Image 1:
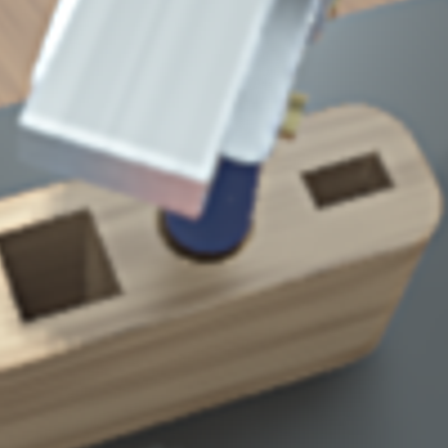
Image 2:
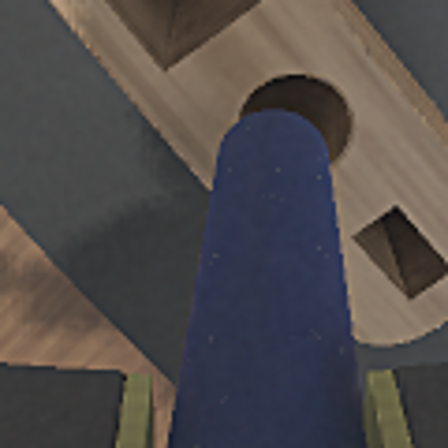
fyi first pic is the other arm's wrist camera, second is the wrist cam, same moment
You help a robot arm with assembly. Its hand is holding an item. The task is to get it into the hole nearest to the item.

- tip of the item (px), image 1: (209, 212)
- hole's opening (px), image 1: (204, 221)
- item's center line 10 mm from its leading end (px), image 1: (212, 180)
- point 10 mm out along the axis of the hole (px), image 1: (211, 188)
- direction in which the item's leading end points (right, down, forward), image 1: [0.02, 0.43, 0.90]
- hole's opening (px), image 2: (294, 129)
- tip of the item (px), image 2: (273, 160)
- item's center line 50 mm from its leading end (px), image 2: (268, 394)
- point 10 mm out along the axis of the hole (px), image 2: (300, 159)
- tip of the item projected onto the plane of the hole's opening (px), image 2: (269, 135)
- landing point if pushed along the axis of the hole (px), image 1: (203, 239)
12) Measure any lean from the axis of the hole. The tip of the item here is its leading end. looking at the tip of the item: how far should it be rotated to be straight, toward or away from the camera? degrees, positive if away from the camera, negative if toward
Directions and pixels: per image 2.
-3°
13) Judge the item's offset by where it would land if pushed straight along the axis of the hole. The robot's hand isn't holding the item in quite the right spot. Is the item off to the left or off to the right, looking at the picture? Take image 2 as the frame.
It's off to the left.
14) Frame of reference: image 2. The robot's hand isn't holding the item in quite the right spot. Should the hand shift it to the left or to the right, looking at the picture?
It should shift it to the right.
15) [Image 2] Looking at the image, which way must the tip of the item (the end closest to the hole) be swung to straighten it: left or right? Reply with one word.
left
